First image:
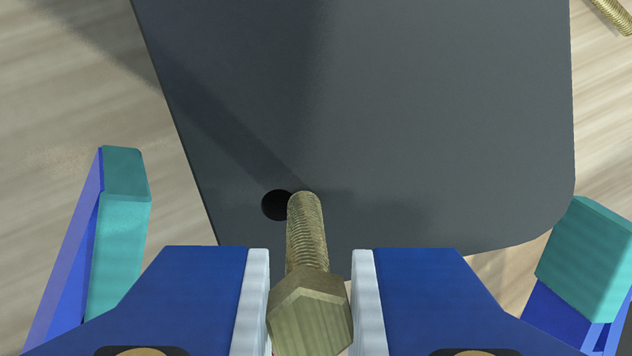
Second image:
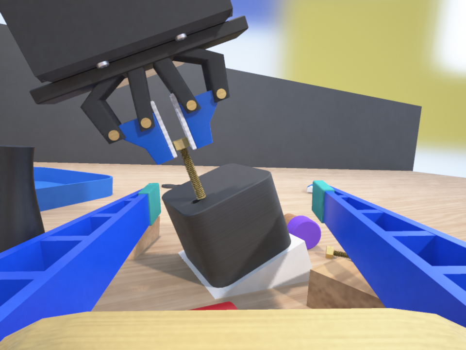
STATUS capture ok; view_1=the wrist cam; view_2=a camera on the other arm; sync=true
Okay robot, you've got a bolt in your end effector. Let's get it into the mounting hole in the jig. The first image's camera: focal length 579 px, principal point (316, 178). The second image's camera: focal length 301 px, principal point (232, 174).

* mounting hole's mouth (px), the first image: (279, 205)
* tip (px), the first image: (303, 205)
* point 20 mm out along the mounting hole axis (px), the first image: (275, 289)
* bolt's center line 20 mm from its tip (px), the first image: (307, 269)
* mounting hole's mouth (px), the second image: (195, 201)
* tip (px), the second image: (201, 197)
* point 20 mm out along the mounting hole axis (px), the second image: (181, 166)
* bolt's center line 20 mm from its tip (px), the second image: (188, 162)
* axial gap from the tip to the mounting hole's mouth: 0.5 mm
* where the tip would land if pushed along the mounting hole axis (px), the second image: (202, 198)
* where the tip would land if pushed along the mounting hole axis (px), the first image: (303, 204)
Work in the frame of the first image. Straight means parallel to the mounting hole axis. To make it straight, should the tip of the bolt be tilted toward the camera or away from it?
The tip should be tilted 8° toward the camera.
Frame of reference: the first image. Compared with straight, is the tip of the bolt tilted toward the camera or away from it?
The tip is tilted 8° away from the camera.
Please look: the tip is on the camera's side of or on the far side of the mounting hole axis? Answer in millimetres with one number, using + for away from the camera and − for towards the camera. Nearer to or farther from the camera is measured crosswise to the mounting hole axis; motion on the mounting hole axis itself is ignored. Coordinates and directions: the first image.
-0.2
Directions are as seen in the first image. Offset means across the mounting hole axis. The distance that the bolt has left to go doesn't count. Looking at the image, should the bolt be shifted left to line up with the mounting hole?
Yes
